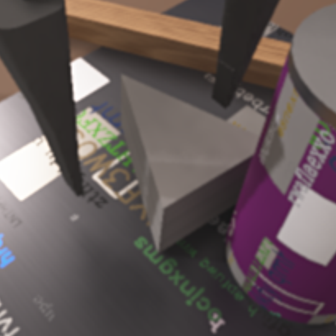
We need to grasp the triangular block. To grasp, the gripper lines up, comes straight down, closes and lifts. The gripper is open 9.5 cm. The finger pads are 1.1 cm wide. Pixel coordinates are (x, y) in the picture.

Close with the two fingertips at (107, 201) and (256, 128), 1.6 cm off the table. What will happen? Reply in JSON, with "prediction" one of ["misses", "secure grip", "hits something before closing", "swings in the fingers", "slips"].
{"prediction": "secure grip"}
